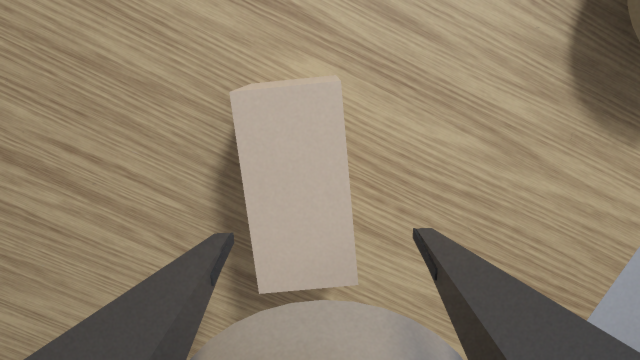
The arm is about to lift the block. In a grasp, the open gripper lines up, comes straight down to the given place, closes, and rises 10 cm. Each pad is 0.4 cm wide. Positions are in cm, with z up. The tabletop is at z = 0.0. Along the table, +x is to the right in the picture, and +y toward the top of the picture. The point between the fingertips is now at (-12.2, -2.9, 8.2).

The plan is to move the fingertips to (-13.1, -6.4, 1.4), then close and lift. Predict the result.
It's held firmly, and lifts cleanly.

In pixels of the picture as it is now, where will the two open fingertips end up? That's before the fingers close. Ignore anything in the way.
(243, 250) and (367, 247)
